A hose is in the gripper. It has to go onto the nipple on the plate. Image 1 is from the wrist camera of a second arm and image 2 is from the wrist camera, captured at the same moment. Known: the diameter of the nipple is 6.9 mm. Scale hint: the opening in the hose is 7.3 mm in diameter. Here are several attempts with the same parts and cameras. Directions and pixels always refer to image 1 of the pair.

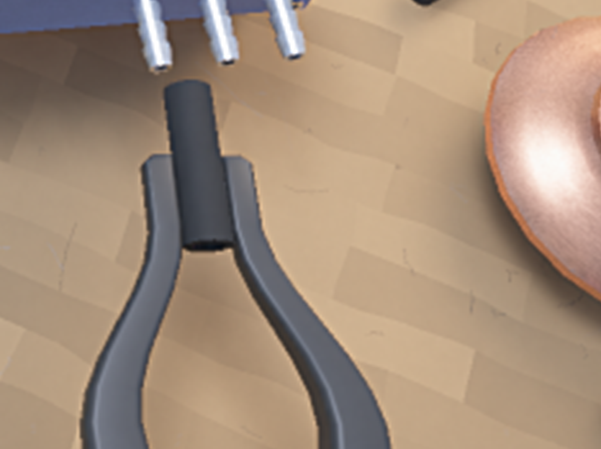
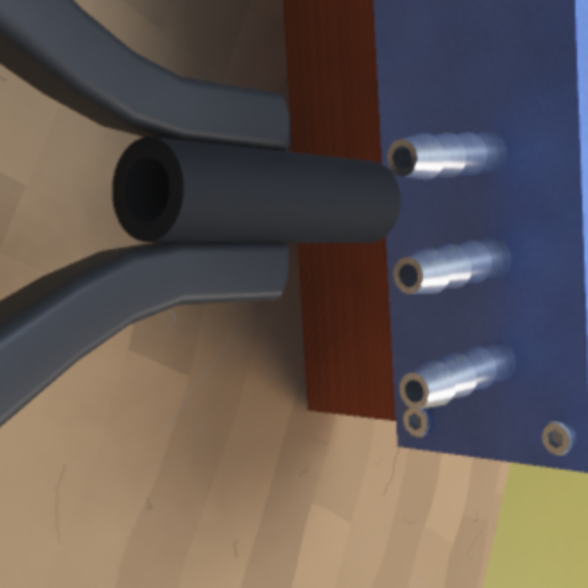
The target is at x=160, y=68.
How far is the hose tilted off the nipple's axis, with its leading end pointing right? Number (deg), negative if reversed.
5.5
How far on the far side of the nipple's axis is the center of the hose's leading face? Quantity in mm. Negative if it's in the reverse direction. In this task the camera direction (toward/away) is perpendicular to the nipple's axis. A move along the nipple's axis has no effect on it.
4.4
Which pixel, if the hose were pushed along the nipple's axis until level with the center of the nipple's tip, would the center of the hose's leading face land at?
x=182, y=70

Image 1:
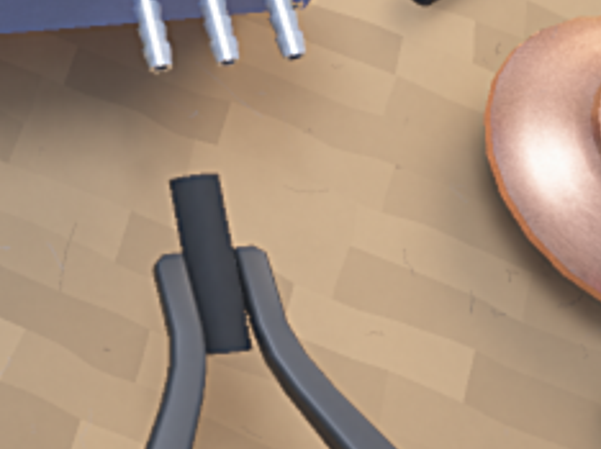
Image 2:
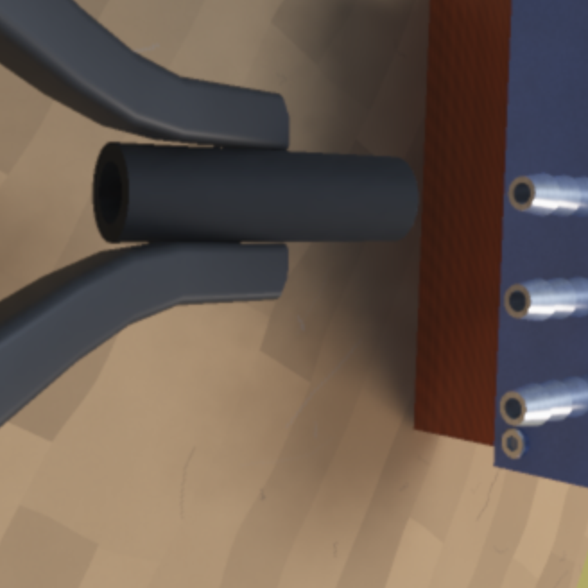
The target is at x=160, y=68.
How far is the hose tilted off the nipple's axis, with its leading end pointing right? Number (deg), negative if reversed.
2.8
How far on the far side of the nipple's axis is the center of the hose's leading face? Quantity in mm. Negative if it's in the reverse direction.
1.2
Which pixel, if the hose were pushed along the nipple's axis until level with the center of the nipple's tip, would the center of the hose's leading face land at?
x=167, y=68

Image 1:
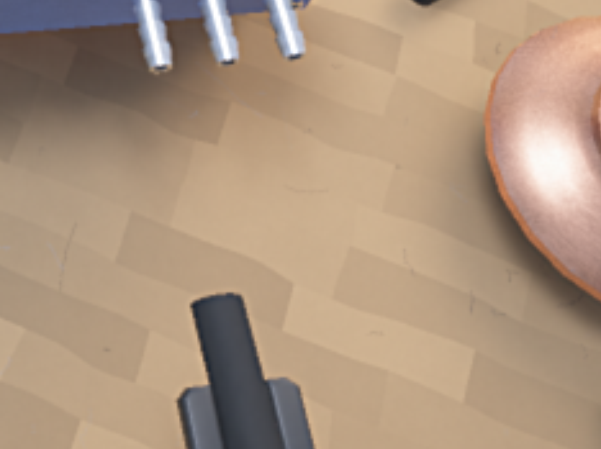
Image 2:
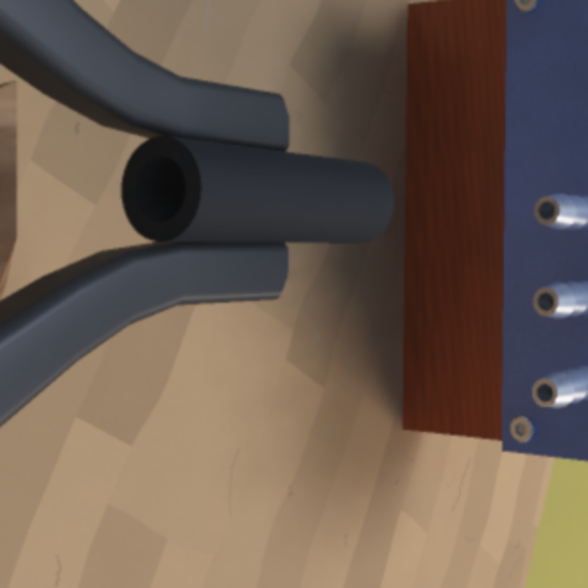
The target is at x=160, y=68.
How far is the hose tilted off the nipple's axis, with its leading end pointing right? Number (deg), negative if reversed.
-0.8
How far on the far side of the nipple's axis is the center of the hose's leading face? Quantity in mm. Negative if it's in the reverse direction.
1.7
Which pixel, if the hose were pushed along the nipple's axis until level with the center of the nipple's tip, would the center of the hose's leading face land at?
x=161, y=70
